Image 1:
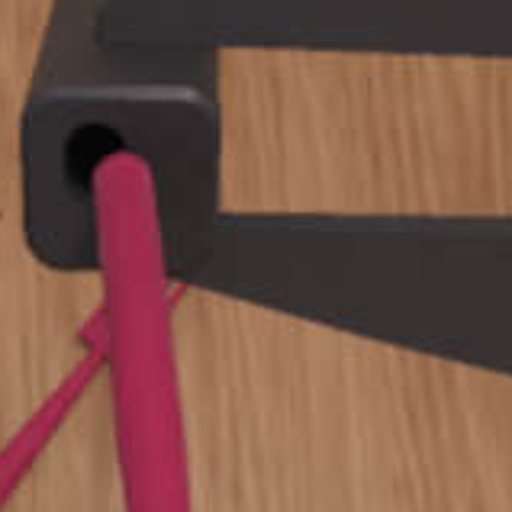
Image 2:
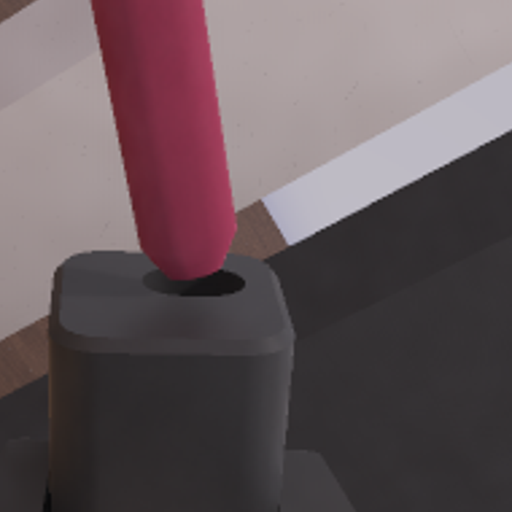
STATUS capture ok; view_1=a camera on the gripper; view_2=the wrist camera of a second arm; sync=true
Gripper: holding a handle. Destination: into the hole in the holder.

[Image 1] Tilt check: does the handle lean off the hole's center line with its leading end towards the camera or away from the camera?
Towards

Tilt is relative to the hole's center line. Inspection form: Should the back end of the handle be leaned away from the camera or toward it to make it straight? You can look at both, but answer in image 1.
The back end should be leaned 11° toward the camera.

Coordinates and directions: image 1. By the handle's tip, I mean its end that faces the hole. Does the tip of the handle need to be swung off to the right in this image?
Yes.

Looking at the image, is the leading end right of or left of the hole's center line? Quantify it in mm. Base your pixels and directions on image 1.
Right, 4.1 mm

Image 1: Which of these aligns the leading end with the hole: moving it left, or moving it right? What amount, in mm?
Left, 4.1 mm

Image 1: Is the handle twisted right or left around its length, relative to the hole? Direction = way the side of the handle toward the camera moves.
Left

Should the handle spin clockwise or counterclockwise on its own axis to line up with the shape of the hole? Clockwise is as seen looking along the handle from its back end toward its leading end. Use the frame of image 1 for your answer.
Clockwise

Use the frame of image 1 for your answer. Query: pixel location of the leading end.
(122, 174)

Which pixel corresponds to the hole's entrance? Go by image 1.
(96, 165)

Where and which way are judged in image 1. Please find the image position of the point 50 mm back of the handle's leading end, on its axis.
(145, 389)

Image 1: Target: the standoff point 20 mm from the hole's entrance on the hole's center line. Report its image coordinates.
(88, 213)

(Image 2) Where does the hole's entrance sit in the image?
(193, 281)

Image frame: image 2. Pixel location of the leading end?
(193, 268)

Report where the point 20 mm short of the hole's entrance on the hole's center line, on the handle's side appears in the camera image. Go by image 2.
(201, 106)

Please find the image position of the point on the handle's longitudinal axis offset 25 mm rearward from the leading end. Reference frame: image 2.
(154, 45)

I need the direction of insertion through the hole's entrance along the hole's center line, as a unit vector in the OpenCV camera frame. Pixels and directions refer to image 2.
[-0.03, 0.84, 0.54]

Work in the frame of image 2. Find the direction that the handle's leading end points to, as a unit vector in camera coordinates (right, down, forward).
[0.17, 0.77, 0.61]

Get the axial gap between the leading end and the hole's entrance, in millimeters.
3.1 mm

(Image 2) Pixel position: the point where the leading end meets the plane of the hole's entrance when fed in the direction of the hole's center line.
(192, 294)

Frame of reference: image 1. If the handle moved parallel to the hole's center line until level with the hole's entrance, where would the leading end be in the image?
(123, 167)

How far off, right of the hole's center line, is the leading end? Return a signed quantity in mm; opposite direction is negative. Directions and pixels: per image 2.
-0.1

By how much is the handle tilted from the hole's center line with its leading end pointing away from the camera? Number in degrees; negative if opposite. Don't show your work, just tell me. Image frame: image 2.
6
